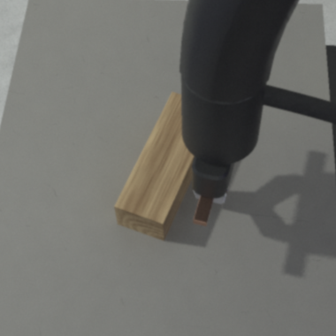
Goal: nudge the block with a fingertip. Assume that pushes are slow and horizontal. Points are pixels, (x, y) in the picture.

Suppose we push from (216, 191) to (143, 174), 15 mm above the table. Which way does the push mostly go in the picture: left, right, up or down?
left

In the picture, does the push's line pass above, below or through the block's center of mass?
Below it

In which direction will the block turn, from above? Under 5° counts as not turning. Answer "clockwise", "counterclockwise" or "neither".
clockwise
